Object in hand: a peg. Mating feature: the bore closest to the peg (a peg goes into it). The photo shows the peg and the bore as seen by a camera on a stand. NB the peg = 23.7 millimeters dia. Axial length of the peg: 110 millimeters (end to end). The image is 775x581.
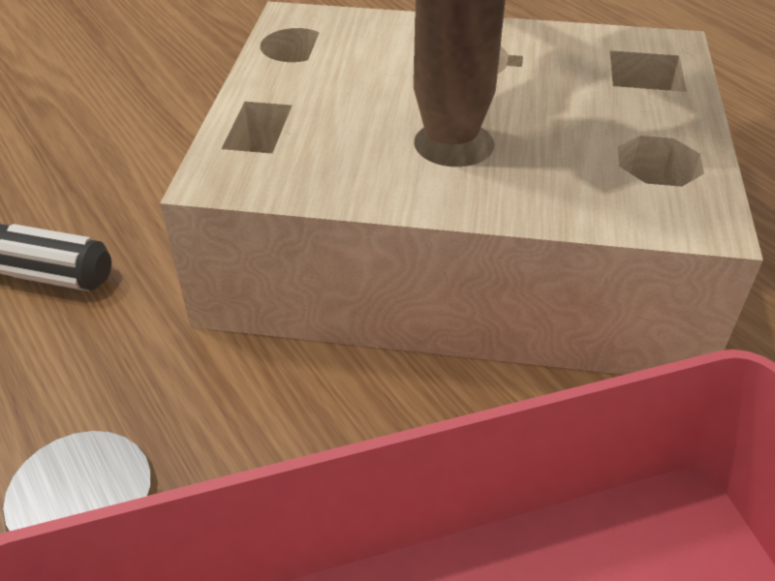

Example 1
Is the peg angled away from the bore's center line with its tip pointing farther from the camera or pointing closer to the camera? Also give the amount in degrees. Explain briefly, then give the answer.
If it were straight, the peg would be seen about 56° from end-on
It's seen about 56° from end-on
Its top leans 56 - 56 = 0°
So: 0°
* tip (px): (451, 128)
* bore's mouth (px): (454, 142)
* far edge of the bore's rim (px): (455, 120)
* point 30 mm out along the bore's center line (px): (460, 52)
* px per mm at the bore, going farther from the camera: 1.9
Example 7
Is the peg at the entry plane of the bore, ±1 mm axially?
no
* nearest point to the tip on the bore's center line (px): (455, 129)
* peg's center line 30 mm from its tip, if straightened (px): (457, 35)
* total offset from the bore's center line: 1.1 mm
